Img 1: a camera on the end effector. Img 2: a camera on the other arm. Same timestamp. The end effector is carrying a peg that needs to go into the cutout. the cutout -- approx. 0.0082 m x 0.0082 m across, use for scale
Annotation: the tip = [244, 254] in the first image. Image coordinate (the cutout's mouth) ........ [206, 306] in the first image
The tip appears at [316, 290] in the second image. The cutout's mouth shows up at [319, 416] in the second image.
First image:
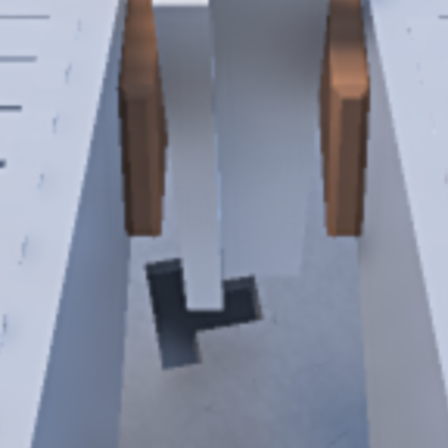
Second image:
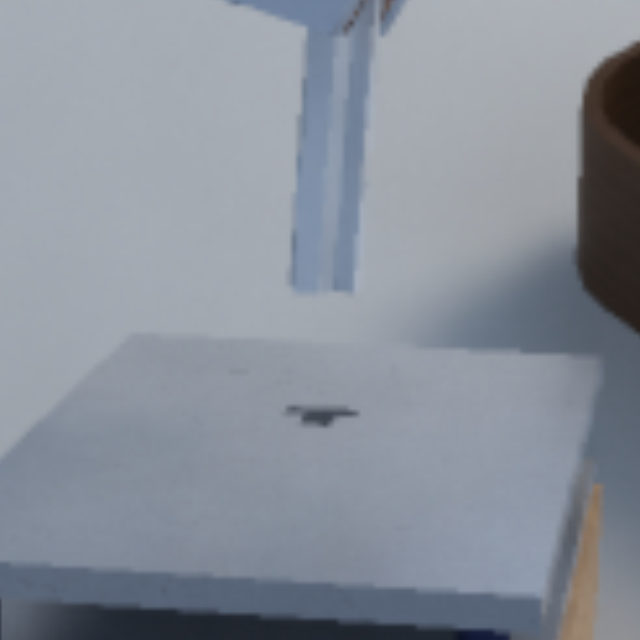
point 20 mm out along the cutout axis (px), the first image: [227, 226]
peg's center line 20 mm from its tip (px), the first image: [244, 146]
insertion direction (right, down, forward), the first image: [-0.09, 0.46, 0.88]
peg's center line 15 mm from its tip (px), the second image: [326, 150]
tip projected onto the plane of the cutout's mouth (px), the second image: [313, 419]
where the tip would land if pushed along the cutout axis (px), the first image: [227, 308]
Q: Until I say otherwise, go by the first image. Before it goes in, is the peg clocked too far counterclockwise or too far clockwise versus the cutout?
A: clockwise
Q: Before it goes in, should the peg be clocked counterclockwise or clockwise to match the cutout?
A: counterclockwise
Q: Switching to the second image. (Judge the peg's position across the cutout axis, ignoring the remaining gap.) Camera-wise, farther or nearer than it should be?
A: Nearer
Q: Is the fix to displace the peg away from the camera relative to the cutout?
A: Yes
